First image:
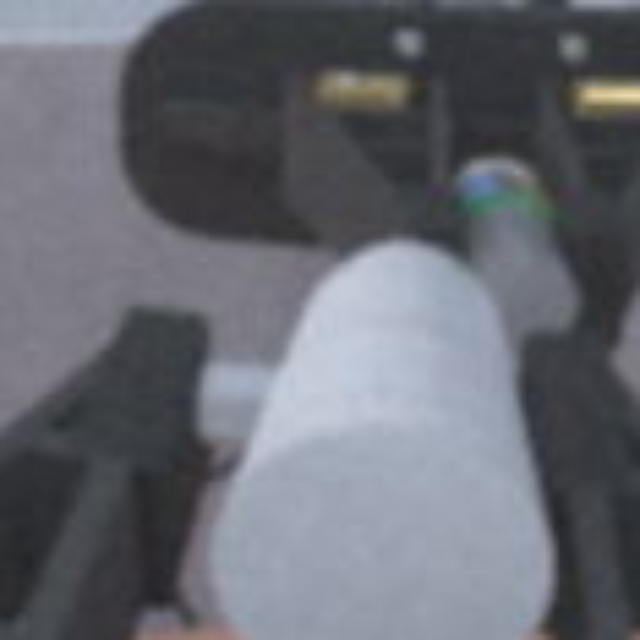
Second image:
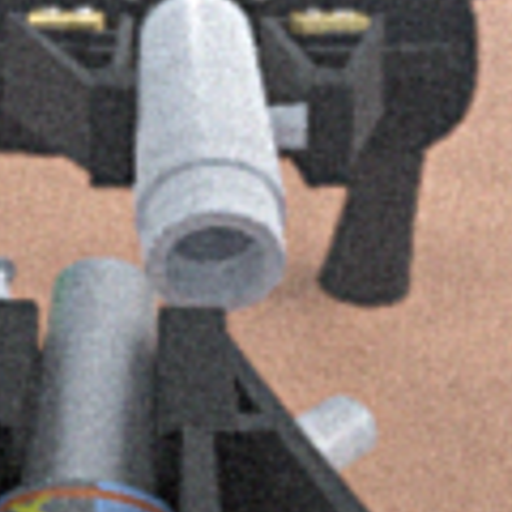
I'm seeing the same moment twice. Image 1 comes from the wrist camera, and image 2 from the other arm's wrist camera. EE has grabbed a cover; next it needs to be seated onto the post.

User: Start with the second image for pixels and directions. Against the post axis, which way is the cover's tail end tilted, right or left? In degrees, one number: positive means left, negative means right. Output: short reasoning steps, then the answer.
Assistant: Leading end at (214, 265)
50 mm back along its center line: (200, 95)
If it were straight, that would be at (200, 95)
The difference has a component of 0.0 px left
At about 5.59 px/mm, that's 0.0 / 5.59 = 0.0 mm
Its tail end leans asin(0.0 / 50) = 0° that way
Answer: 0
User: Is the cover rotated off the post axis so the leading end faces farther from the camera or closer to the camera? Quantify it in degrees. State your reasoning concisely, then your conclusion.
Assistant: Leading end at (214, 265)
50 mm back along its center line: (200, 95)
If it were straight, that would be at (200, 95)
The difference has a component of 0.0 px closer to the camera
At about 4.77 px/mm, that's 0.0 / 4.77 = 0.0 mm
Its tail end leans asin(0.0 / 50) = 0° that way
Answer: 0°
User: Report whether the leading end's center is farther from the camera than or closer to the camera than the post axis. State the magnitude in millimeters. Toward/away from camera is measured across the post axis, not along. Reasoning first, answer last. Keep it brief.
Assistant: The second image: leading end at (214, 265), post at (103, 296)
The first image: leading end at (403, 317), post at (523, 305)
Let g be the gap along the axis, d the offset away from the second image's camera, and s the offset to the right in the second image
s ≈ 14.6 mm
In the second image it looks 5.1 mm out along the axis: 0.65 g - 0.76 d + 0.06 s = 5.1
In the first image it looks -2.4 mm out along the axis: 0.25 g + 0.91 d - 0.33 s = -2.4
Solving: g = 7.3 mm, d = 0.7 mm
Answer: farther, 0.7 mm
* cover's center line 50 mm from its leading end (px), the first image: (391, 459)
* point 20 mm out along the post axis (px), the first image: (536, 346)
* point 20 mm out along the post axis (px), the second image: (109, 211)
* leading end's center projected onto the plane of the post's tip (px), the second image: (217, 299)
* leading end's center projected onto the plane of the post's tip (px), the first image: (404, 303)
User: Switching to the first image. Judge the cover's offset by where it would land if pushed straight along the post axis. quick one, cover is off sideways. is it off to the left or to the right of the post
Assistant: to the left
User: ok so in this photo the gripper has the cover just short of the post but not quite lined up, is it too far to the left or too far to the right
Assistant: too far to the left
